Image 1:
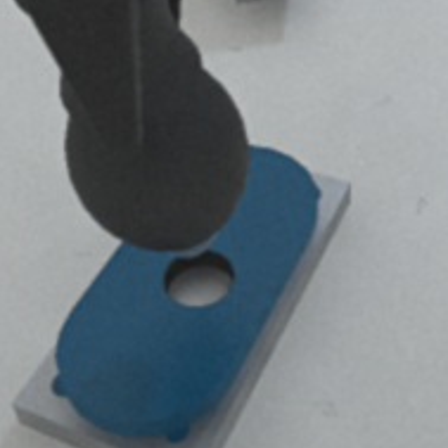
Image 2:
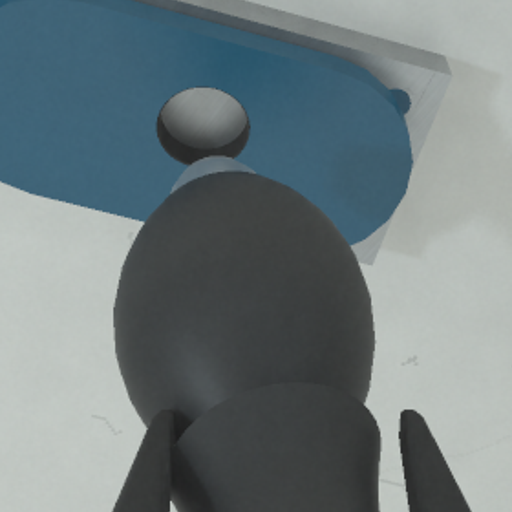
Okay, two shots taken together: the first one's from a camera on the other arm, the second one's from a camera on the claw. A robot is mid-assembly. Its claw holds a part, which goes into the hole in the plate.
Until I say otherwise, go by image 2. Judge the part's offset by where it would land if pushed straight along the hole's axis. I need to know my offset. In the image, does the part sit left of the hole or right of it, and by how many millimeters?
Right of it, 2 mm

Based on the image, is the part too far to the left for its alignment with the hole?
No

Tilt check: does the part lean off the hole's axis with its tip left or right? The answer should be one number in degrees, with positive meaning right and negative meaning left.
-10.3

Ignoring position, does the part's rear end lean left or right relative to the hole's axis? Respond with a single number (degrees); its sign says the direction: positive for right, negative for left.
10.3

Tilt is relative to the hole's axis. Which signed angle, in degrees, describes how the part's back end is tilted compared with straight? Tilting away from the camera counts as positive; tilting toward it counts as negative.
+2.5°

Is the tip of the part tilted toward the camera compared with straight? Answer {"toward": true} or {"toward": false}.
{"toward": true}

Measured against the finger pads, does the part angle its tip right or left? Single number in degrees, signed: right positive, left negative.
-10.0

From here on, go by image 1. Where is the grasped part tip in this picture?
[188, 233]

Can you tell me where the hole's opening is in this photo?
[198, 276]

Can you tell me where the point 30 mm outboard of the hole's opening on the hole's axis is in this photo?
[183, 173]

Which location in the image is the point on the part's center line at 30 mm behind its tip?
[154, 139]

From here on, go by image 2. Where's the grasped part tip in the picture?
[213, 186]

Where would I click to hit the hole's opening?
[203, 128]

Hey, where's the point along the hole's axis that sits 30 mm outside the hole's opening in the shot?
[192, 248]

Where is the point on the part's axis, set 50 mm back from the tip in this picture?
[282, 495]

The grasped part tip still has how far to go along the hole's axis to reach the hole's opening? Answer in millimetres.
16 mm

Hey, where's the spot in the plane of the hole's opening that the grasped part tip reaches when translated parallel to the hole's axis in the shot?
[217, 128]

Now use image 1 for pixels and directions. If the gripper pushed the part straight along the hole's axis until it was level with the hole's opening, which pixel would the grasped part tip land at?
[196, 285]
